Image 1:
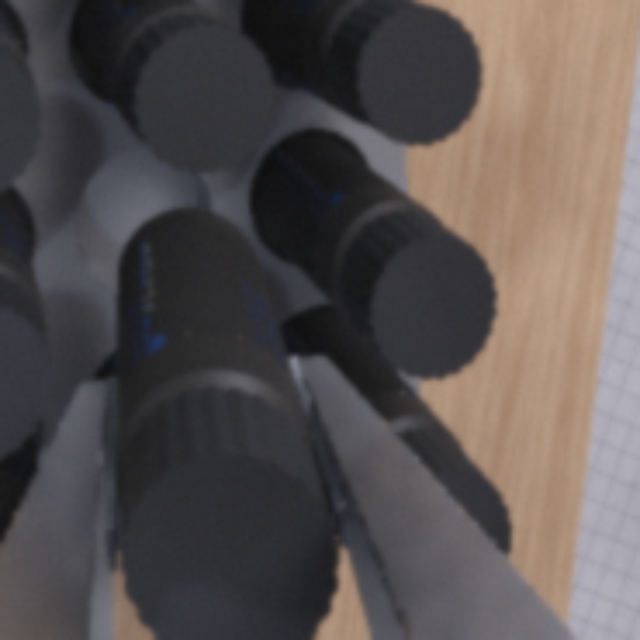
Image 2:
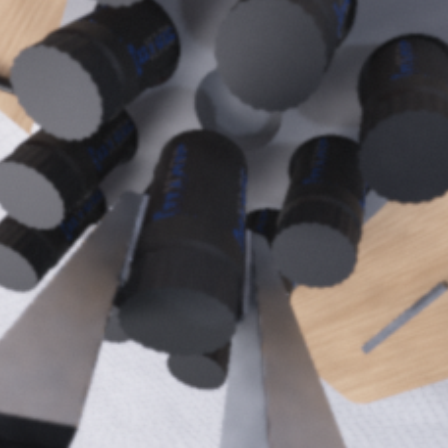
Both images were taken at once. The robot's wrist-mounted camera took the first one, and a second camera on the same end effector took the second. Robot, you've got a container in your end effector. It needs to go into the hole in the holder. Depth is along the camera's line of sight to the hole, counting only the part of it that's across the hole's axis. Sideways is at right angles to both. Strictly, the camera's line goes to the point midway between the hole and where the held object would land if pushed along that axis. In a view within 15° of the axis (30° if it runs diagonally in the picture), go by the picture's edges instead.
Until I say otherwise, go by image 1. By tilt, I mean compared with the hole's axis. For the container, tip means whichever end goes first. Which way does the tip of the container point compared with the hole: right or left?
Right

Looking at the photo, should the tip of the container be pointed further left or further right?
It should be pointed further left.

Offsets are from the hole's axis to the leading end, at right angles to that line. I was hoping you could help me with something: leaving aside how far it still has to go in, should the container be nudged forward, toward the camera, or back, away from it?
back
